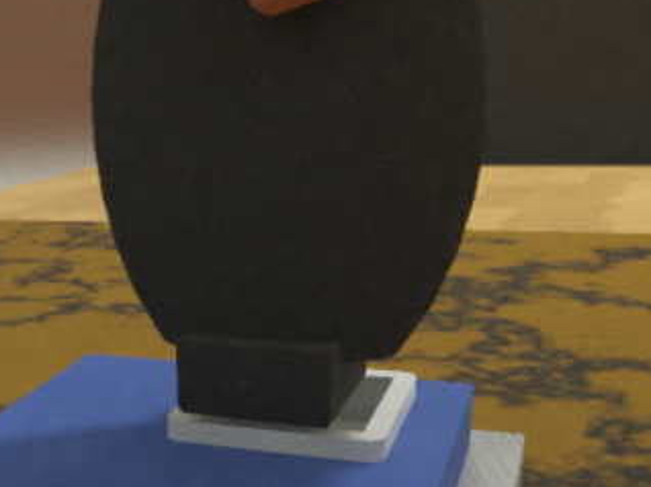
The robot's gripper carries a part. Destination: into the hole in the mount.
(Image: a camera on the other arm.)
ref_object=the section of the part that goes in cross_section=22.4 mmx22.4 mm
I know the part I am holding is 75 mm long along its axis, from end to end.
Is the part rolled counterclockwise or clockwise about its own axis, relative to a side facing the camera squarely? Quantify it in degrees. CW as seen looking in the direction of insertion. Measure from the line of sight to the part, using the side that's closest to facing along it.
Clockwise, 17 degrees

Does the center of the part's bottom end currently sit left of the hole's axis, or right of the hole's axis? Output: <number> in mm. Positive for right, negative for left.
-3.2

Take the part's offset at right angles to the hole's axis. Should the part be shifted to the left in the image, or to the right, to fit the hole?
It should be shifted to the right.

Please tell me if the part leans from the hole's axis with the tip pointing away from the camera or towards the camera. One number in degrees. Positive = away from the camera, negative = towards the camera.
1

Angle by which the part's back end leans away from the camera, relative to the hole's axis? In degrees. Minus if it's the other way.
-1

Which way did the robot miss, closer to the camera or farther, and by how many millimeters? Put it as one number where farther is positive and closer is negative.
-4.5 mm

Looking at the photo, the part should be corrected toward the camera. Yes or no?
No

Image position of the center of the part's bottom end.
(274, 396)

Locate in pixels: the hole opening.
(295, 395)

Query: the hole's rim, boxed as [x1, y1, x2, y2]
[189, 365, 394, 431]

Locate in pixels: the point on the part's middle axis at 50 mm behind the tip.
(274, 51)

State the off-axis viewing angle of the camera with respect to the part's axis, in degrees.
70 degrees

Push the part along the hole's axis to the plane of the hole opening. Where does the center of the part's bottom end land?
(274, 404)
